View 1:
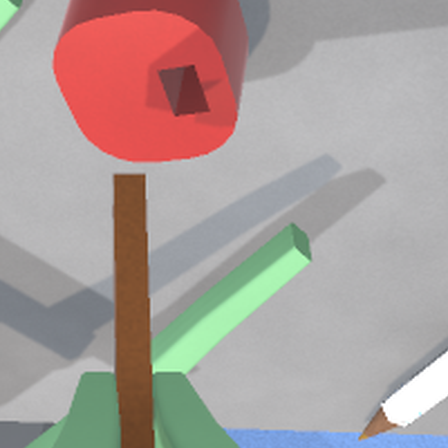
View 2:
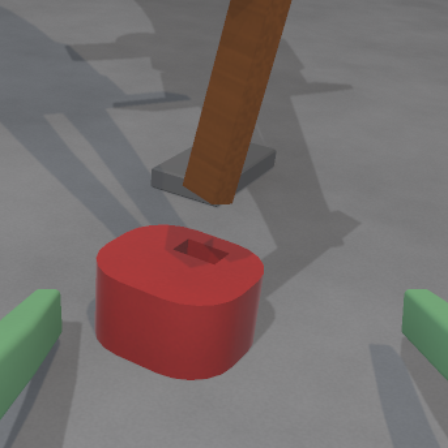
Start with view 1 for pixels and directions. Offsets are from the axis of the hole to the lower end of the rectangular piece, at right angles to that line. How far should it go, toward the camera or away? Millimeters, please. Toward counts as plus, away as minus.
+8.3 mm
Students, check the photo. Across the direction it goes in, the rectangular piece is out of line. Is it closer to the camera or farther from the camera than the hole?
Farther
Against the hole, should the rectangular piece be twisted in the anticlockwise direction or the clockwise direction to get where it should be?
anticlockwise
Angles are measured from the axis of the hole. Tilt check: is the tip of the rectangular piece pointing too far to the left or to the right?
left
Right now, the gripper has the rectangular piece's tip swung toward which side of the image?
Left
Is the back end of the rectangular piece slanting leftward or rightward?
It slants rightward.
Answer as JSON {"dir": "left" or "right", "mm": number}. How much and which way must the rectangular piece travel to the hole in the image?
{"dir": "right", "mm": 5.9}
